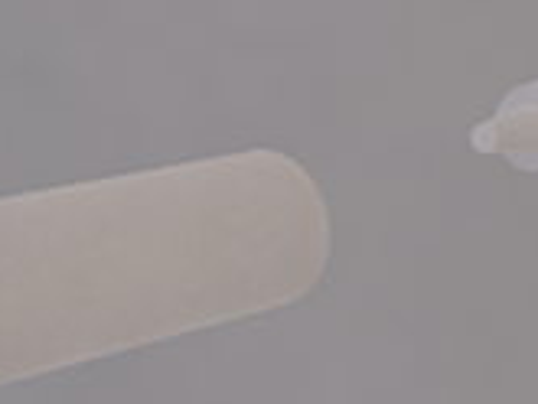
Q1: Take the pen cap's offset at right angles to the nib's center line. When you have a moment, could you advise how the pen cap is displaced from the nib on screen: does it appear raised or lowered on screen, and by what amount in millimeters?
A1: Lowered, 3.0 mm

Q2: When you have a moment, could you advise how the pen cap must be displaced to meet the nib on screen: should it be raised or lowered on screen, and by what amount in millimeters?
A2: Raised, 3.0 mm

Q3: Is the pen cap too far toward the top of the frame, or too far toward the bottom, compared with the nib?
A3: Too far toward the bottom

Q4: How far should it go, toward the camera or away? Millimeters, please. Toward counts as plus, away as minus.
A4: +3.0 mm
